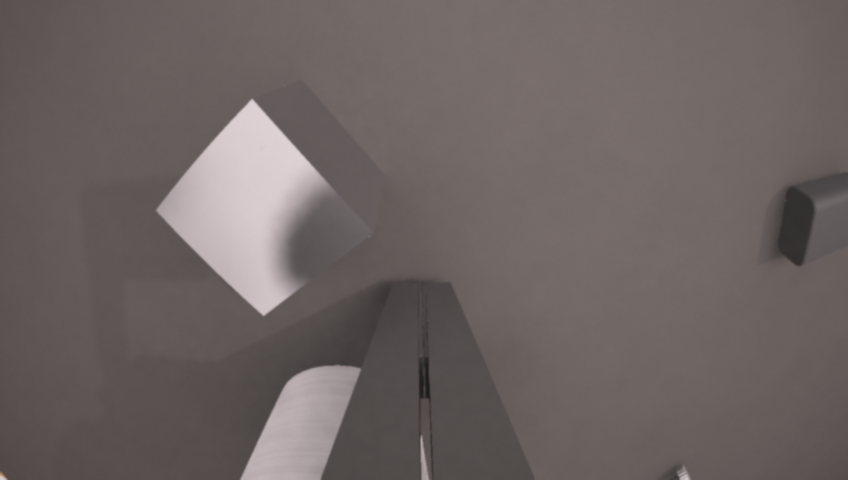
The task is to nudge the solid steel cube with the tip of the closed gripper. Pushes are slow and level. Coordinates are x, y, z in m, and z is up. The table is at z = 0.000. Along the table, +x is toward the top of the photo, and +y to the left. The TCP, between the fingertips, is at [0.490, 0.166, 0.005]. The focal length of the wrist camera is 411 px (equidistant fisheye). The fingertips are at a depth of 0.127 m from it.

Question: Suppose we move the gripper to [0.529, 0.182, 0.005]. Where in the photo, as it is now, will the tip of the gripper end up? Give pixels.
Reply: [361, 182]

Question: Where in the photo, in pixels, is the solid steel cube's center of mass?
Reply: [279, 189]

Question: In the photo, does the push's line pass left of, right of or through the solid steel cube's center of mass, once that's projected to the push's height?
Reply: Right of it

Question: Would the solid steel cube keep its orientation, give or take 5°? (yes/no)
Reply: no
